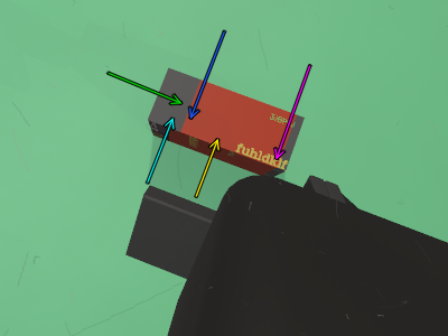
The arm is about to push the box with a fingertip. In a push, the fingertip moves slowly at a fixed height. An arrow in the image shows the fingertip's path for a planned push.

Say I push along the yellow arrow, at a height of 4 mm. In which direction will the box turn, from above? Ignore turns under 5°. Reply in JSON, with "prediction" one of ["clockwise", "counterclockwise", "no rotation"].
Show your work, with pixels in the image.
The push goes from [196, 196] to [217, 140].
In the image, it goes mostly up.
The center of mass is at [222, 127]. Projected to the push's height, it's at [220, 132].
The push's line passes through the center of mass.
Pushing up, through the center of mass, slides it with almost no turn.
Answer: {"prediction": "no rotation"}
